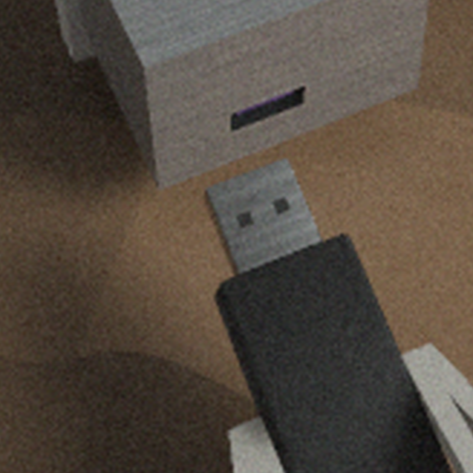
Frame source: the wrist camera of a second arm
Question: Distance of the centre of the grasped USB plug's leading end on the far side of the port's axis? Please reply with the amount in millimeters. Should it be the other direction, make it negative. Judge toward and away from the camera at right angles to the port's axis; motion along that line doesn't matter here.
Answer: -13.9

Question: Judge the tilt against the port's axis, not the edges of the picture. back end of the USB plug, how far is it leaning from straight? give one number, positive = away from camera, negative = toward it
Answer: +18°

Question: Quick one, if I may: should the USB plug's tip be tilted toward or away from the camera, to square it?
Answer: Away

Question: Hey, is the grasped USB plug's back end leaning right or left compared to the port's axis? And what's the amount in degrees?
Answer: Left, 6°

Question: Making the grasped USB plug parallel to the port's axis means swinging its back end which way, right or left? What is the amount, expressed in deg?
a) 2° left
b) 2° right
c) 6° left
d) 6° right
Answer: d

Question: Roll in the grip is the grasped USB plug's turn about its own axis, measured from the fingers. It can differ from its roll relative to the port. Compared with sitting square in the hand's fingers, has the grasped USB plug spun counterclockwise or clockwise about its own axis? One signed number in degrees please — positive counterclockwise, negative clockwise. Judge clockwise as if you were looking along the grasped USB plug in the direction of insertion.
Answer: -7

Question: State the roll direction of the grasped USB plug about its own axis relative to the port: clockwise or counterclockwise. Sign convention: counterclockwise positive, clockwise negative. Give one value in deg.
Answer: 0
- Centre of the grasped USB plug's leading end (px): (244, 176)
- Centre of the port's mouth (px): (268, 108)
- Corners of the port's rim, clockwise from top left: (230, 114), (304, 85), (304, 103), (231, 132)
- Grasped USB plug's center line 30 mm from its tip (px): (336, 399)
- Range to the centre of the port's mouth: 20.7 cm
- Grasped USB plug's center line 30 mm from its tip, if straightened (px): (348, 376)
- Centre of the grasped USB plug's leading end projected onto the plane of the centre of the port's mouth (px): (199, 88)
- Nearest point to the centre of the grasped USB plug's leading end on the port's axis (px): (314, 192)
